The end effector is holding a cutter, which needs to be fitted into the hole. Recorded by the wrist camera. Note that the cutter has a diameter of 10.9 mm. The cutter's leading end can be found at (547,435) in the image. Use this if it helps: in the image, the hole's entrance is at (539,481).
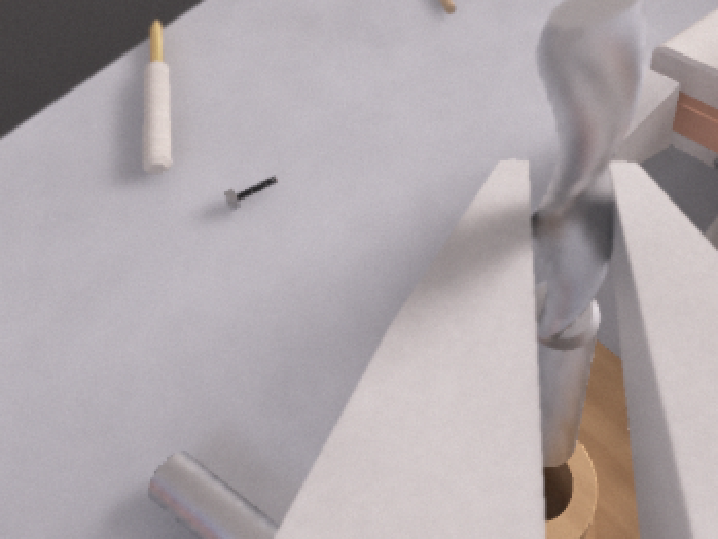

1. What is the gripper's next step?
Shift the cutter 1.1 mm further from the camera. Then slide it straight in.
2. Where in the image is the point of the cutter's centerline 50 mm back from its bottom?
(565,275)
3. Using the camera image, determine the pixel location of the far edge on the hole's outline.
(544,445)
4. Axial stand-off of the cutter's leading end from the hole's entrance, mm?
25.3 mm
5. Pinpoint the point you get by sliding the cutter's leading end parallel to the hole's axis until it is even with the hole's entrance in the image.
(540,488)
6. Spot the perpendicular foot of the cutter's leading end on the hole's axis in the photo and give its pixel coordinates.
(545,428)
